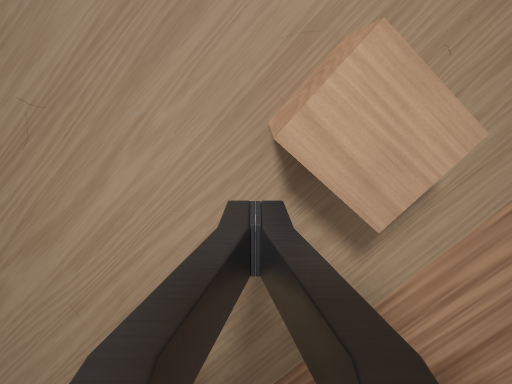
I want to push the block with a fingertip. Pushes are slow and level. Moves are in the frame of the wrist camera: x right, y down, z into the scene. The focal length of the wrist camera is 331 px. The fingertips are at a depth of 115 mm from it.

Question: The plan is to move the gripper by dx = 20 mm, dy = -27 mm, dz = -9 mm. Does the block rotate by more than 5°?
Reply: Yes.

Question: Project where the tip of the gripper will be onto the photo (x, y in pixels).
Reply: [317, 142]

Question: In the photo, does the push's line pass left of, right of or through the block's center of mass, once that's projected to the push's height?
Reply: Left of it

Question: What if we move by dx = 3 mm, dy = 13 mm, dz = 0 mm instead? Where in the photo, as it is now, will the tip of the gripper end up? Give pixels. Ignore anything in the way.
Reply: [264, 264]

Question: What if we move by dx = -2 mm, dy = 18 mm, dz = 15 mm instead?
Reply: [249, 269]
